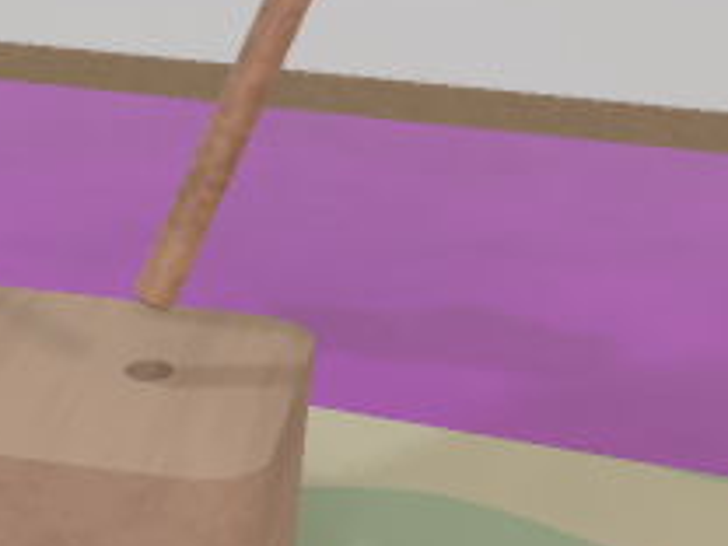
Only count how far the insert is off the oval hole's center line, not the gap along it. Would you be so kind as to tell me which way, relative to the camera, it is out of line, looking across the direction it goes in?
Toward the camera
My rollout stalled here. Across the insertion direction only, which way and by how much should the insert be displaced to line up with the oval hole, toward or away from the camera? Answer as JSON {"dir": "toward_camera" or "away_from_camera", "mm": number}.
{"dir": "away_from_camera", "mm": 3.7}
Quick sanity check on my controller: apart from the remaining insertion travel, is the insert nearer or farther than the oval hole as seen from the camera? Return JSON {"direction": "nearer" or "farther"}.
{"direction": "nearer"}
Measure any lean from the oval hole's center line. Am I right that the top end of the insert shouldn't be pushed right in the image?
Yes
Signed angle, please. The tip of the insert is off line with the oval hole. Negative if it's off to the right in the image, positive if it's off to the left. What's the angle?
20°
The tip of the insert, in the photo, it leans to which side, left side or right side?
left
